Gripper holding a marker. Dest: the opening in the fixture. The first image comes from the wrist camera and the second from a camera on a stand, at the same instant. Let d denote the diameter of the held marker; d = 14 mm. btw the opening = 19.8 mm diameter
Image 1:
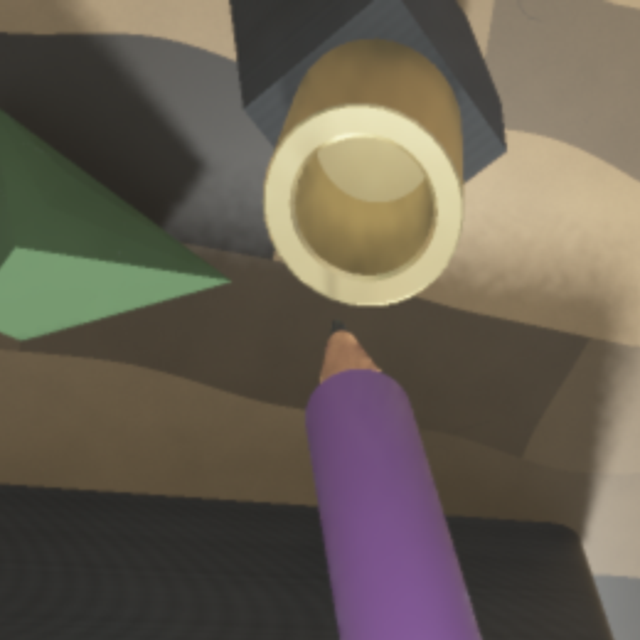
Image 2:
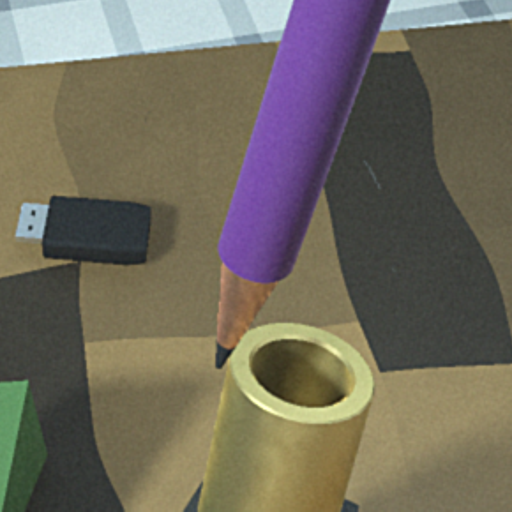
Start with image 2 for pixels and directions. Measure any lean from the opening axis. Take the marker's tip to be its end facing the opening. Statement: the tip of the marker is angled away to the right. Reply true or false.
false

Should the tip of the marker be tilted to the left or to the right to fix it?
The tip should be tilted to the right.

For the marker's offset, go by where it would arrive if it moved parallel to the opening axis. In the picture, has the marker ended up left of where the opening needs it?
Yes

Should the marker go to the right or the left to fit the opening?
It should go to the right.

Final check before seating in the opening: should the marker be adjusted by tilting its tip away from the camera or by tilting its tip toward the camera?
It should be adjusted by tilting its tip 8° toward the camera.

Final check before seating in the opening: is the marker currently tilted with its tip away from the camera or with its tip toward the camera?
It is tilted with its tip 8° away from the camera.

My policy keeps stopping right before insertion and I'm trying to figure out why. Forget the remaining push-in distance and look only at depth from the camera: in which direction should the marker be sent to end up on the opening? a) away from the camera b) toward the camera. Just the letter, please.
a

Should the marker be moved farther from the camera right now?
Yes

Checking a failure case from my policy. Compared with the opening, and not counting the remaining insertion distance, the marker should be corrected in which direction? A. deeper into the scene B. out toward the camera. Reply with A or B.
A
